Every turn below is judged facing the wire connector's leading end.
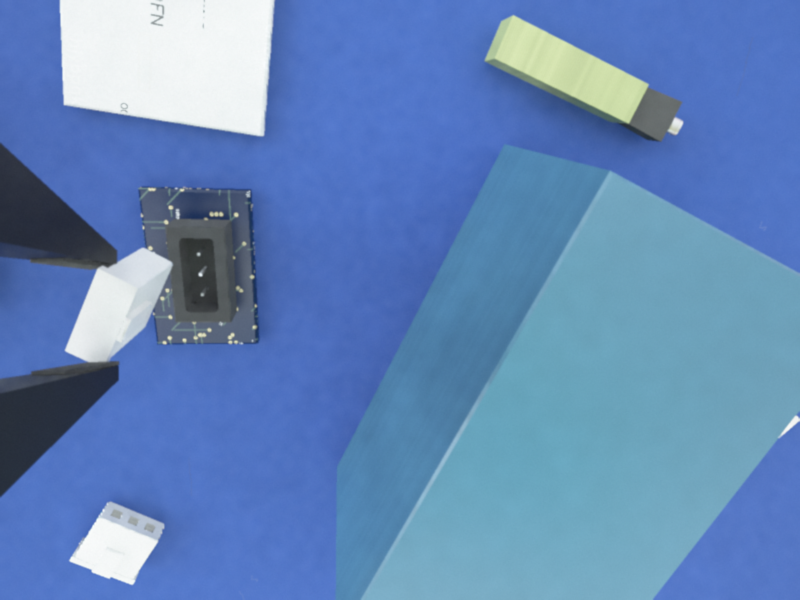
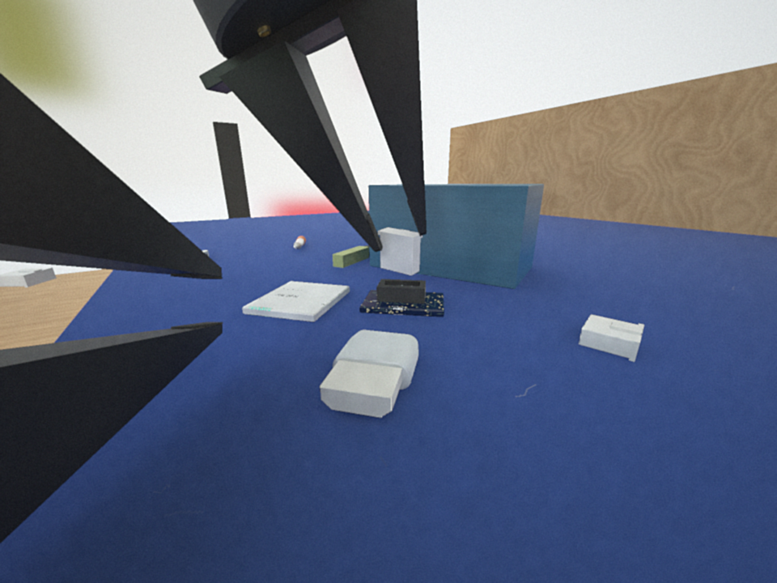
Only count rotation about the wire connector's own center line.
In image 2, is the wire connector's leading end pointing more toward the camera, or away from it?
Away
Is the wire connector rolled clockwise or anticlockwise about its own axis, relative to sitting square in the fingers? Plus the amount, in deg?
Anticlockwise, 31 deg
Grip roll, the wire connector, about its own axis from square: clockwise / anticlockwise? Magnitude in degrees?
Anticlockwise, 31 deg
